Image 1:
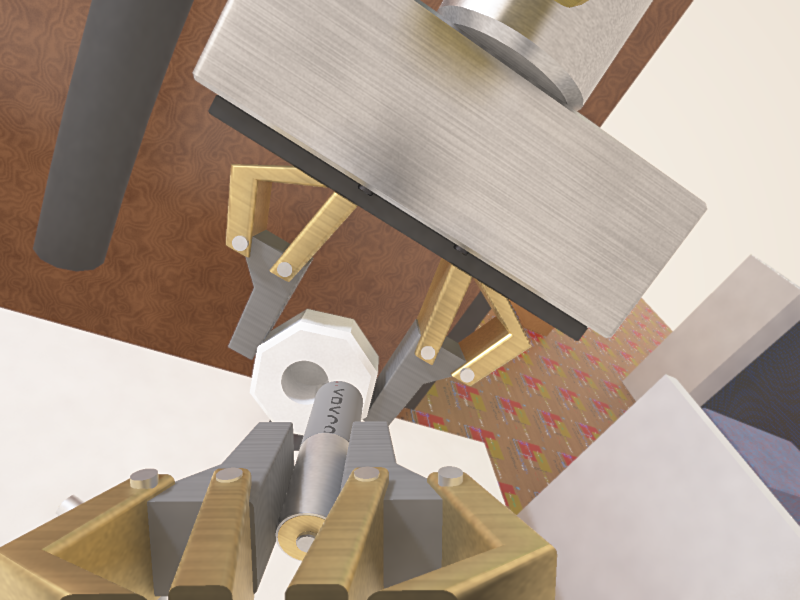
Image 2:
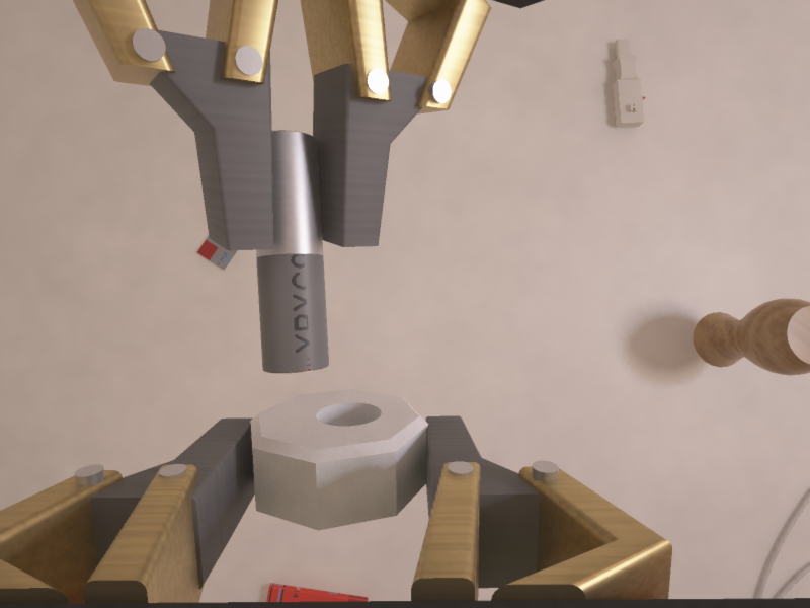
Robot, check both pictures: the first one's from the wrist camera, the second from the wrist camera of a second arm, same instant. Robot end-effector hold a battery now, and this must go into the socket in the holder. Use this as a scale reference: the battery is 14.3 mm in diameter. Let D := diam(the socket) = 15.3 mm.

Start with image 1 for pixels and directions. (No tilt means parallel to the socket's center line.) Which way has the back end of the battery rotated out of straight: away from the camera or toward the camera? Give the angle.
Away from the camera, 8°
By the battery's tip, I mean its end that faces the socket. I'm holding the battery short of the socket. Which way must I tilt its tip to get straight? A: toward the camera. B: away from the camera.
B
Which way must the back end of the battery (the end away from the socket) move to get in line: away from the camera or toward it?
Toward it
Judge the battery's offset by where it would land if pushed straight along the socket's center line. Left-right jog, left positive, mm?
11.7 mm
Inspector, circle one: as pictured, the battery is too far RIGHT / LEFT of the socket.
Right
